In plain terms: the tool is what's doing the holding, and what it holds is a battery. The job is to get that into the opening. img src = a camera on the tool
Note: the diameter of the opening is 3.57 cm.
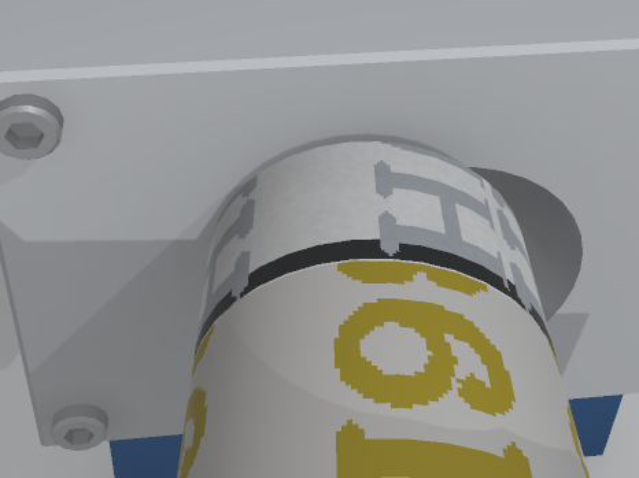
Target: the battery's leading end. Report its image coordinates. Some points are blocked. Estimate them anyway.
(365, 263)
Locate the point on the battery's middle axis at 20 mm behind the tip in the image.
(376, 441)
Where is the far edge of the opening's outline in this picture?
(450, 371)
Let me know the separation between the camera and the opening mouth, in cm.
11.1 cm
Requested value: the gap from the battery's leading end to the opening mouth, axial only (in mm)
3.5 mm
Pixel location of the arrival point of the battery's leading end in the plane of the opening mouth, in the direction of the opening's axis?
(359, 237)
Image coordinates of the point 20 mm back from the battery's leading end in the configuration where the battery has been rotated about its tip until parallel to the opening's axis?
(406, 449)
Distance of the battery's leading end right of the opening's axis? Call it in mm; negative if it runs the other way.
-6.4
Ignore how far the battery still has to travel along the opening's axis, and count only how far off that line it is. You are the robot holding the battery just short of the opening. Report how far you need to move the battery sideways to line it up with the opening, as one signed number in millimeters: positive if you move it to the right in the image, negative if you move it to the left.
+6.4 mm
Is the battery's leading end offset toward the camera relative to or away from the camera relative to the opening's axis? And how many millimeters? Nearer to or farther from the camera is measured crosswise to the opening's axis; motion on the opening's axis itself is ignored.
Toward, 10.1 mm
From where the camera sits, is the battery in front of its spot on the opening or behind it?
in front
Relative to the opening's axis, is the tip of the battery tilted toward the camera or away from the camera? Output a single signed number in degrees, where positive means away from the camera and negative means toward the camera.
+6
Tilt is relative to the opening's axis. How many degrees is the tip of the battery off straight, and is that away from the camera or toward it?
6°, away from the camera
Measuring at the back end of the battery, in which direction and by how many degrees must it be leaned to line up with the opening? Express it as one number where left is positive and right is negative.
-6°
